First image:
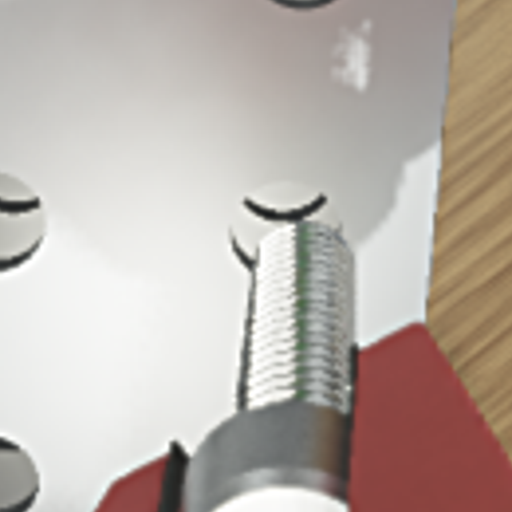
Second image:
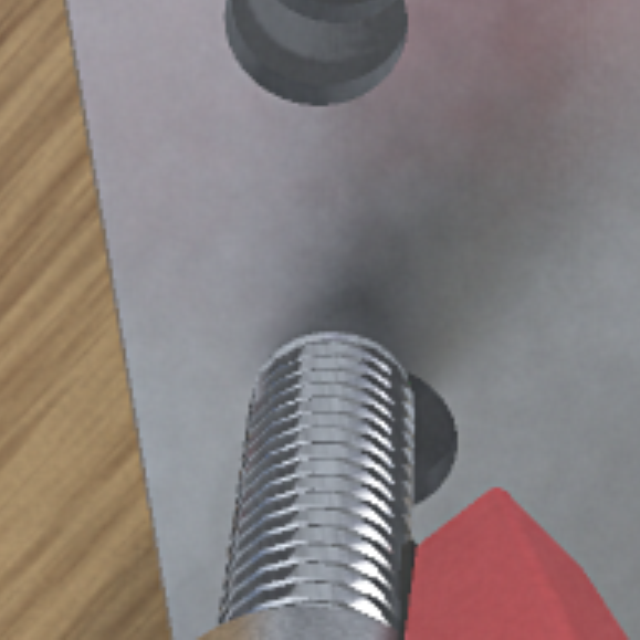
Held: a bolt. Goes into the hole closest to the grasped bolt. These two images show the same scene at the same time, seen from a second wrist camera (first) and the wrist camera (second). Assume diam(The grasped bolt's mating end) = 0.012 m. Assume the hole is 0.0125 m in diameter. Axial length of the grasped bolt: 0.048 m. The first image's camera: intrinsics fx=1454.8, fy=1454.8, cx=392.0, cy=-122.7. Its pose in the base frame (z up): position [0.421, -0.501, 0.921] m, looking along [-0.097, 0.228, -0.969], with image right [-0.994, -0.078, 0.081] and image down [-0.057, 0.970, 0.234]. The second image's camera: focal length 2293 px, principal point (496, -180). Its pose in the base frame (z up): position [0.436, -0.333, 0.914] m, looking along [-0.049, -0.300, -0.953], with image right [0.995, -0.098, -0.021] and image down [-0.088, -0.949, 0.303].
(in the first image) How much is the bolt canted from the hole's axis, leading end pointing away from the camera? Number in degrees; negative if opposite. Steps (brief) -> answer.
Leading end at (304, 265)
30 mm back along its center line: (293, 432)
If it were straight, that would be at (311, 423)
The difference has a component of 8.5 px further from the camera
At about 9.46 px/mm, that's 8.5 / 9.46 = 0.9 mm
Its back end leans asin(0.9 / 30) = 2° that way, so its leading end points nearer to the camera
Answer: -2
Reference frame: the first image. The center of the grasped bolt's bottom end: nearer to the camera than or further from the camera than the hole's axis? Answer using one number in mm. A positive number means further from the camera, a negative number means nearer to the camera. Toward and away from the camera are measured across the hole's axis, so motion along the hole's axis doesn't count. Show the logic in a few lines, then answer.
The first image: leading end at (304, 265), hole at (285, 232)
The second image: leading end at (332, 402), hole at (371, 440)
Let g be the gap along the axis, d the offset away from the first image's camera, and s the offset to the right in the first image
s ≈ 2.0 mm
In the first image it looks 3.6 mm out along the axis: 0.46 g + 0.89 d - 0.01 s = 3.6
In the second image it looks -2.3 mm out along the axis: 0.54 g - 0.8 d + 0.26 s = -2.3
Solving: g = 0.5 mm, d = 3.8 mm
Answer: +3.8
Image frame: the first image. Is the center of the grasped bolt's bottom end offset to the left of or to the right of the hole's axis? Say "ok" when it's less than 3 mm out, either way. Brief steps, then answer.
Leading end at (304, 265), hole at (285, 232)
Gap along the axis ≈ 0.5 mm
Pushed straight in, it lands at (303, 263)
Its miss has a component of 17.5 px to the right
Scale that way ≈ 8.86 px/mm
Offset = 17.5 / 8.86 = 2.0 mm
Answer: ok
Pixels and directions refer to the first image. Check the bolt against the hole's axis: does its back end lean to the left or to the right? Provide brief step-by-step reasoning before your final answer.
Leading end at (304, 265)
30 mm back along its center line: (293, 432)
If it were straight, that would be at (311, 423)
The difference has a component of 17.6 px to the left
At about 10.75 px/mm, that's 17.6 / 10.75 = 1.6 mm
Its back end leans asin(1.6 / 30) = 3° that way, so its leading end points to the right
Answer: Left
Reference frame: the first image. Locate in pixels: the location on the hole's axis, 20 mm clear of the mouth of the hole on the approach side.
(287, 327)
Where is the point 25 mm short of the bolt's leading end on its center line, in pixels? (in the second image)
(315, 610)
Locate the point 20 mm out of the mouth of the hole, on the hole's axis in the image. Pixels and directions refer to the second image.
(348, 616)
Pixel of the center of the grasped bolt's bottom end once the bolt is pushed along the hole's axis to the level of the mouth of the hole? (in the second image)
(333, 398)
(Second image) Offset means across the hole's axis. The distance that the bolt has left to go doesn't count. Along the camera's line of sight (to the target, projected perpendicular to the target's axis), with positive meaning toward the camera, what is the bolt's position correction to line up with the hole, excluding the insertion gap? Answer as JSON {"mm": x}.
{"mm": -3.0}
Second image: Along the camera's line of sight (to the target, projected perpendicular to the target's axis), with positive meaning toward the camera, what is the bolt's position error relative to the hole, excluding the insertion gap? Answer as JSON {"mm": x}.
{"mm": 3.0}
